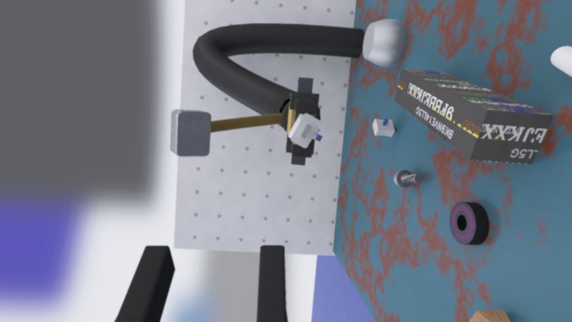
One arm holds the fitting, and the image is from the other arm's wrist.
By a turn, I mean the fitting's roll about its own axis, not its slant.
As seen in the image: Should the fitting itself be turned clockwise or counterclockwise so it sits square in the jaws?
counterclockwise
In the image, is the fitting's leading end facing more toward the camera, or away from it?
toward
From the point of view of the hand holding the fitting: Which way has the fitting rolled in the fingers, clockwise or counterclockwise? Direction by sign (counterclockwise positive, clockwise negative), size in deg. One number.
24.3
